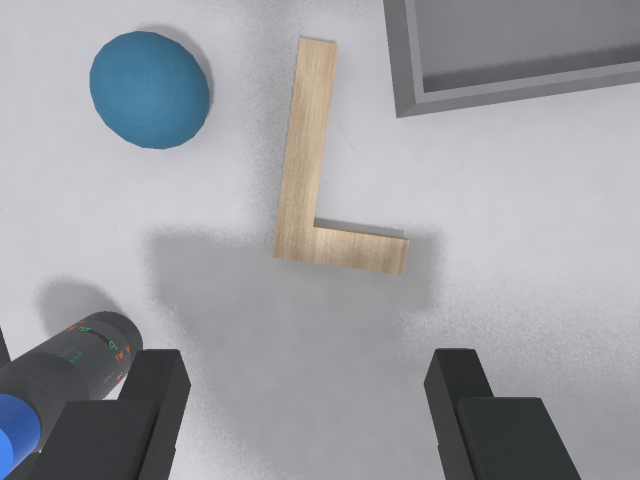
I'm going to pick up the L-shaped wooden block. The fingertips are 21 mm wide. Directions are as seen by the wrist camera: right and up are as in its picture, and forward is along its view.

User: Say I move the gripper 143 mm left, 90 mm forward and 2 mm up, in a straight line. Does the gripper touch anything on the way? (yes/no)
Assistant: yes

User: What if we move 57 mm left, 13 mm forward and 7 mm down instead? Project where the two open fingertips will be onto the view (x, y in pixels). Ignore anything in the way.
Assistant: (51, 372) and (273, 371)

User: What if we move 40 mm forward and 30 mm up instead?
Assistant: (217, 269) and (403, 270)

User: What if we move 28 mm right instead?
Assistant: (264, 363) and (504, 362)

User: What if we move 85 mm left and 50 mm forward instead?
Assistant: (48, 330) and (226, 329)

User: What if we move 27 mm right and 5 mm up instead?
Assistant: (262, 349) and (501, 348)

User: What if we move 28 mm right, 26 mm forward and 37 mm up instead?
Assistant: (275, 257) and (476, 257)

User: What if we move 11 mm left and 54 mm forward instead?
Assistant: (203, 328) and (375, 328)
